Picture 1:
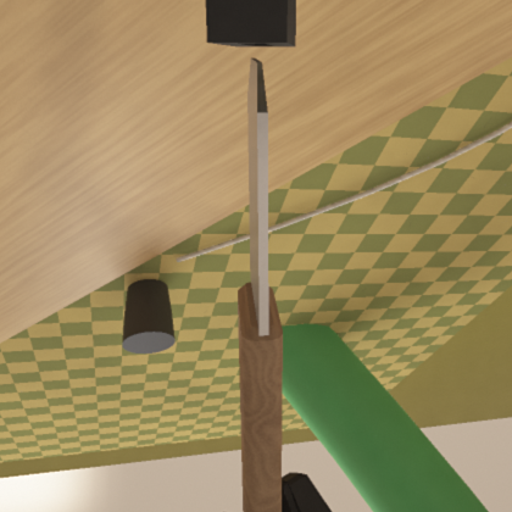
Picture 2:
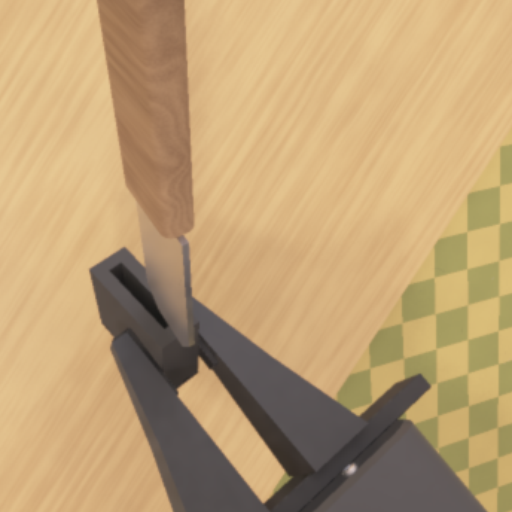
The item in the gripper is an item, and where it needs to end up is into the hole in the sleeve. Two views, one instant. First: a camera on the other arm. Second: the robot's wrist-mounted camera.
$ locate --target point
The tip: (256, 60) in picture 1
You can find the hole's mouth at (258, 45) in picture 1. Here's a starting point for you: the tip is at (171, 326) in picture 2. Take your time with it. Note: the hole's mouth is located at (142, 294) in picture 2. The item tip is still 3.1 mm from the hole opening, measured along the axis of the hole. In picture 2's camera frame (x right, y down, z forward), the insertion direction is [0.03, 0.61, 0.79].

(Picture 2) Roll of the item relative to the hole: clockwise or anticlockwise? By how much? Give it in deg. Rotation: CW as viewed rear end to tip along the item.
11 degrees clockwise
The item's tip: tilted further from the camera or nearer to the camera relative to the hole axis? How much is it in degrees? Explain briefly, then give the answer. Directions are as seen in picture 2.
If it were straight, the item would be seen about 31° from end-on
It's seen about 33° from end-on
Its rear end leans 33 - 31 = 2° further from the camera, so its tip points nearer to the camera
Answer: 2 degrees nearer
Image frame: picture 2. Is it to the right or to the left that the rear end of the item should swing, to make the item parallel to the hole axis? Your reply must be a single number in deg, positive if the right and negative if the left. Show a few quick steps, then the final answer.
Tip at (171, 326)
50 mm back along its center line: (160, 214)
If it were straight, that would be at (165, 220)
The difference has a component of 4.6 px to the left
At about 4.1 px/mm, that's 4.6 / 4.1 = 1.1 mm
Its rear end leans asin(1.1 / 50) = 1° that way, so its tip points to the right
Answer: 1
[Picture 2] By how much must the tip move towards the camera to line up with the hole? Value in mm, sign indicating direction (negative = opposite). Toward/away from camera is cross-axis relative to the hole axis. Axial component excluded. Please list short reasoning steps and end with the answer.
Picture 2: tip at (171, 326), hole at (142, 294)
Picture 1: tip at (256, 60), hole at (258, 45)
Let g be the gap along the axis, d the offset away from picture 2's camera, and s the offset to the right in picture 2
s ≈ 8.4 mm
In picture 2 it looks -11.0 mm out along the axis: 0.56 g + 0.83 d - 0.03 s = -11.0
In picture 1 it looks 2.7 mm out along the axis: 1.0 g + 0.02 d - 0.01 s = 2.7
Solving: g = 3.1 mm, d = -15.0 mm
Answer: -15.0
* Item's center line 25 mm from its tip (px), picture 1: (257, 186)
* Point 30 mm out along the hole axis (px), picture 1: (259, 177)
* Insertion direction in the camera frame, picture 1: [0.00, -0.96, -0.28]
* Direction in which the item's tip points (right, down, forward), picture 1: [0.00, -0.95, -0.33]
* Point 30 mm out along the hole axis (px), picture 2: (134, 236)
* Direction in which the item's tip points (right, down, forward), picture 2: [0.06, 0.64, 0.77]
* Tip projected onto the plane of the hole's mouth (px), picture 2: (172, 332)
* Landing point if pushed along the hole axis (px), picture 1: (255, 42)
